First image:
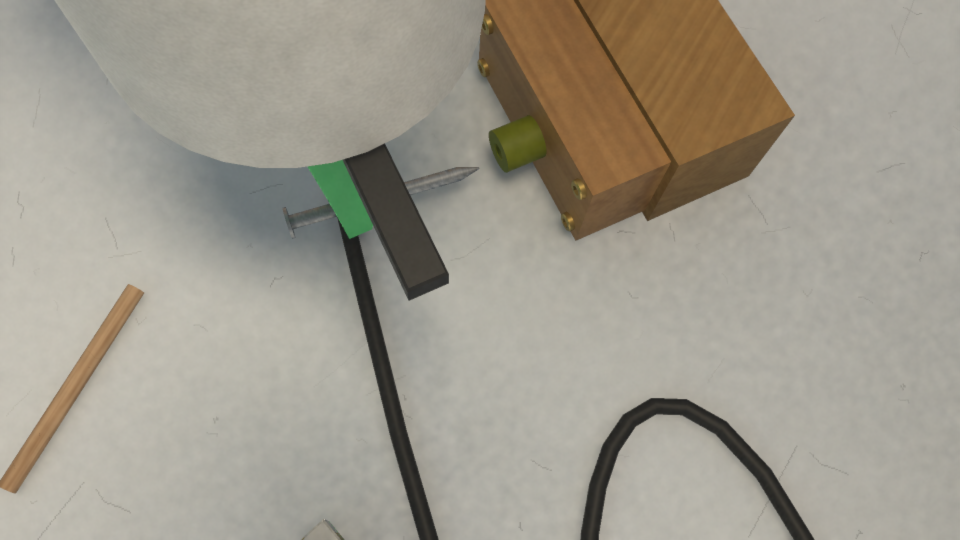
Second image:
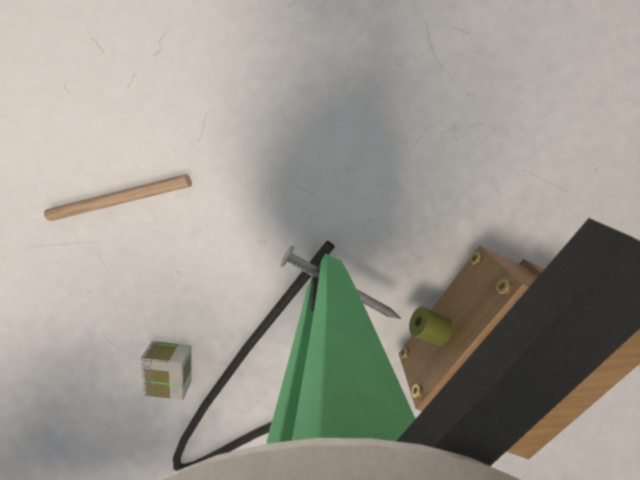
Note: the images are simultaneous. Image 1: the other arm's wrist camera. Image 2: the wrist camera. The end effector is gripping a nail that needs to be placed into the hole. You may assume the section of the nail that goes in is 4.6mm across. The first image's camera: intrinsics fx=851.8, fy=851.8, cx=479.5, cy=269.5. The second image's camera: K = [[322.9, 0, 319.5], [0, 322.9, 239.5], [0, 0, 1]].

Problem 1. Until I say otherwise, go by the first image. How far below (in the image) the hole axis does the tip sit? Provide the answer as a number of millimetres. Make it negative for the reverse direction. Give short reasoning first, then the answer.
Tip at (479, 167), hole at (498, 151)
Gap along the axis ≈ 8.0 mm
Pushed straight in, it lands at (501, 158)
Its miss has a component of 7.6 px down in the image
Scale that way ≈ 3.13 px/mm
Offset = 7.6 / 3.13 = 2.4 mm
Answer: 2.4
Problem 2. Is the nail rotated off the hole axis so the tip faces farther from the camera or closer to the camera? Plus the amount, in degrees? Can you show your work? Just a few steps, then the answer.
If it were straight, the nail would be seen about 77° from end-on
It's seen about 80° from end-on
Its rear end leans 80 - 77 = 3° farther from the camera, so its tip points closer to the camera
Answer: Closer, 3°
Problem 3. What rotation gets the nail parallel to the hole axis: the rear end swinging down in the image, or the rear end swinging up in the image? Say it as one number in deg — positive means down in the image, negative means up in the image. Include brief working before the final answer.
Tip at (479, 167)
50 mm back along its center line: (327, 211)
If it were straight, that would be at (333, 228)
The difference has a component of 17.5 px up in the image
At about 3.24 px/mm, that's 17.5 / 3.24 = 5.4 mm
Its rear end leans asin(5.4 / 50) = 6° that way, so its tip points down in the image
Answer: 6
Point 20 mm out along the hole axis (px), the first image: (441, 175)
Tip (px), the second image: (400, 318)
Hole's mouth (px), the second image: (417, 320)
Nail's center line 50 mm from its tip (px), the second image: (311, 269)
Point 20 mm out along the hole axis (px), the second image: (381, 305)
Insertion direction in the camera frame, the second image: [0.90, 0.40, 0.18]
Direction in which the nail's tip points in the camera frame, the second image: [0.84, 0.49, 0.22]
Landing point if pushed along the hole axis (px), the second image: (414, 324)
